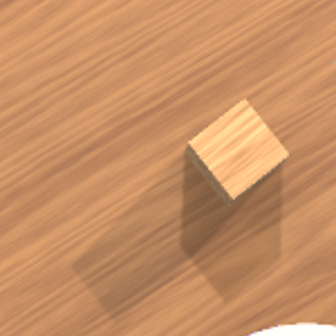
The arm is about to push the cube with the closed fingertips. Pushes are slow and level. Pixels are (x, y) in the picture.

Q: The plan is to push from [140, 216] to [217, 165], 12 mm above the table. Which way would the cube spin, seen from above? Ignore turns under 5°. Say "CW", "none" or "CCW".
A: none
